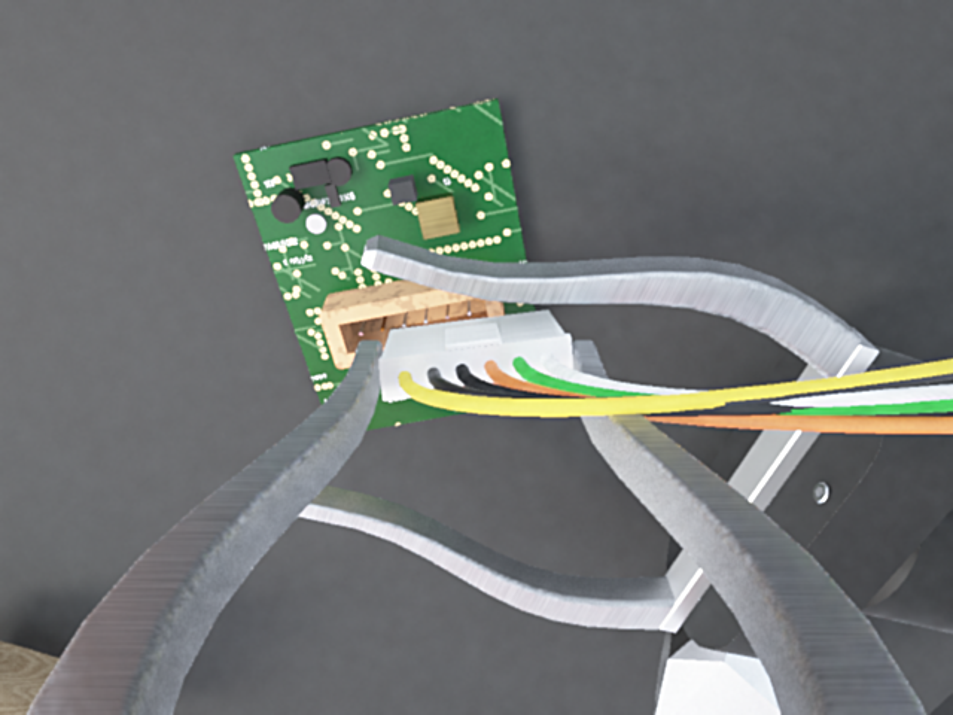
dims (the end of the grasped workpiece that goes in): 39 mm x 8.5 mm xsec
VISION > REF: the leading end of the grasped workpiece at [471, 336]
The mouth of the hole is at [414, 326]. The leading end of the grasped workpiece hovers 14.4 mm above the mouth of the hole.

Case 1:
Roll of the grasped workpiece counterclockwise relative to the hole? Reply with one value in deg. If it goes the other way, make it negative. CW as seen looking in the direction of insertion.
-5
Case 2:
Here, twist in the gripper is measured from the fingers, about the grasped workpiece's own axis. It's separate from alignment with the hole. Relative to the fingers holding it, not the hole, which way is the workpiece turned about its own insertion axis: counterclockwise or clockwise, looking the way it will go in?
Counterclockwise
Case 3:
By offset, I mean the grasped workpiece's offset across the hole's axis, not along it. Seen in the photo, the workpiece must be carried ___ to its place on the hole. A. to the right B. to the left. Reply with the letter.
B
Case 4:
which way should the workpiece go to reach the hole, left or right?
left
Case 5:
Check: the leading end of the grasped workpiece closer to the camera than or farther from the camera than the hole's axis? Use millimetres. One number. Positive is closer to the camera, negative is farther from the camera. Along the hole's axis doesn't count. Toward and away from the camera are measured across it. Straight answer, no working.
+5.3
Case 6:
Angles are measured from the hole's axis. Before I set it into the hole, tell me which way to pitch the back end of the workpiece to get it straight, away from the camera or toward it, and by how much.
Away from the camera by 13°
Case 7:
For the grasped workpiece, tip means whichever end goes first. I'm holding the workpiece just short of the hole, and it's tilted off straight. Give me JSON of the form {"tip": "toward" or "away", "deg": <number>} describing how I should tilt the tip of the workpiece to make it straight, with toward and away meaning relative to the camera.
{"tip": "toward", "deg": 13}
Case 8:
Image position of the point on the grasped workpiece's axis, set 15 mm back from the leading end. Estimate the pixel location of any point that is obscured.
[473, 351]
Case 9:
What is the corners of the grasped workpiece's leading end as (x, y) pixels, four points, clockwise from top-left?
[390, 329], [548, 309], [551, 343], [395, 362]
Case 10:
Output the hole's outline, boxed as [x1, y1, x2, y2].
[337, 297, 490, 354]
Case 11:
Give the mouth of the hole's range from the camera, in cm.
19.3 cm
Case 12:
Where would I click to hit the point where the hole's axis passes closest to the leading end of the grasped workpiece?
[410, 351]
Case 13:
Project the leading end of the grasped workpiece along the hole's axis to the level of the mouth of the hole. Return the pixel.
[471, 312]
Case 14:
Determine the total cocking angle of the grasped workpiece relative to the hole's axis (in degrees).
13
